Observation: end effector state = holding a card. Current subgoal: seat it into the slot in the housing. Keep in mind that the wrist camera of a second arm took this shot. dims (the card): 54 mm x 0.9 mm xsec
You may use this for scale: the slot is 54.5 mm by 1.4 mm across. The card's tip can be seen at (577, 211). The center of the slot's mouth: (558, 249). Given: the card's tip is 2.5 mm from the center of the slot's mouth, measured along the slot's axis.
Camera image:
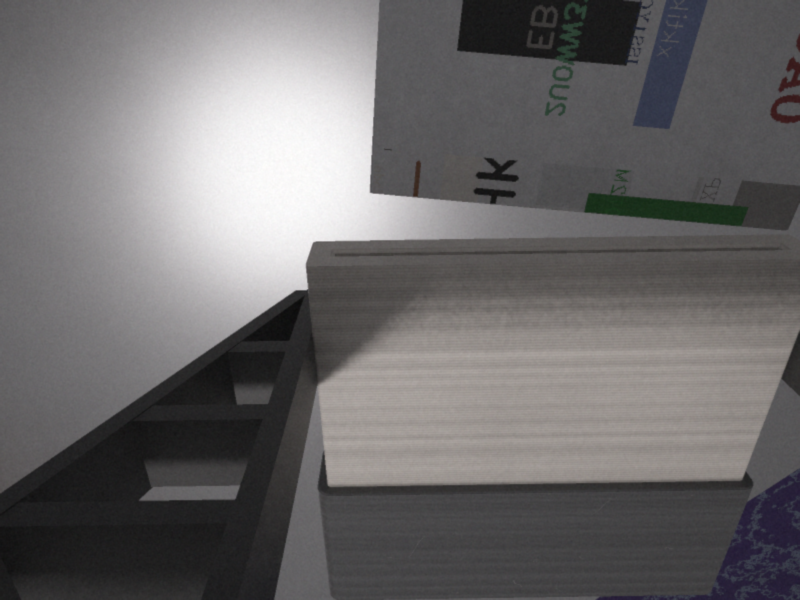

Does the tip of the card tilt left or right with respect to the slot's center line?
Left
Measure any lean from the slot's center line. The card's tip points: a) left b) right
a
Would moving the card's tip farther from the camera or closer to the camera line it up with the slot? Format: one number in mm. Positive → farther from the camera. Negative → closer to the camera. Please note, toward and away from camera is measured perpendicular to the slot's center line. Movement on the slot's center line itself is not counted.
-7.4
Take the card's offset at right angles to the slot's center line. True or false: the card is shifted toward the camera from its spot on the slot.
False
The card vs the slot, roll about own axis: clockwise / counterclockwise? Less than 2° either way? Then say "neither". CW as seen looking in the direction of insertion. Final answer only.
Clockwise
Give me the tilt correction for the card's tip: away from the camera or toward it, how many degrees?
Away from the camera, 1.6°
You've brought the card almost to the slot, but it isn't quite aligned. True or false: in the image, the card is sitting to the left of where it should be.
False
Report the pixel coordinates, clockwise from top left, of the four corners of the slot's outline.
(342, 250), (772, 244), (778, 248), (341, 255)
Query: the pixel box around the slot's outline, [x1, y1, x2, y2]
[341, 244, 778, 255]
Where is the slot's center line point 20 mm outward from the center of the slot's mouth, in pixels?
(582, 73)
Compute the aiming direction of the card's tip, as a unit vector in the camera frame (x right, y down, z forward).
[-0.08, 0.88, 0.48]
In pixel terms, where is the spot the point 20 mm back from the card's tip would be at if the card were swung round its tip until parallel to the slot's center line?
(601, 41)
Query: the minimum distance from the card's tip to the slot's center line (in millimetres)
7.5 mm
